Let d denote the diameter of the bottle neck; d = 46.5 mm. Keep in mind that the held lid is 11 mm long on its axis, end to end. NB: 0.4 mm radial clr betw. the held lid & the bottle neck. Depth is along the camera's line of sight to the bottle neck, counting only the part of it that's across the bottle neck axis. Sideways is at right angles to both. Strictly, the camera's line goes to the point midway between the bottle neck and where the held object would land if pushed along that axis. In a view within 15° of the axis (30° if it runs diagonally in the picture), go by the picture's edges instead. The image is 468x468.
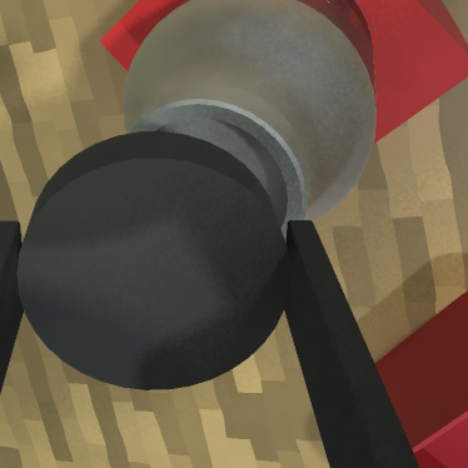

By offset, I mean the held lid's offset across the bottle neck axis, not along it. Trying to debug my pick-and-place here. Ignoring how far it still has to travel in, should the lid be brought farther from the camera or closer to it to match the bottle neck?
Closer
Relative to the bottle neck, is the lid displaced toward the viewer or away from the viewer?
Away from the viewer
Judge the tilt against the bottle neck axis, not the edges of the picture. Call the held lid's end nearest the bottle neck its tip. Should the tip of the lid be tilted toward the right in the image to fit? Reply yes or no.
yes
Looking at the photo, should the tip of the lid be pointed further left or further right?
It should be pointed further right.
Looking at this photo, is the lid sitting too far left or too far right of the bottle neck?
It's sitting too far left.
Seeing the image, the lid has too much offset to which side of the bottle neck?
The left
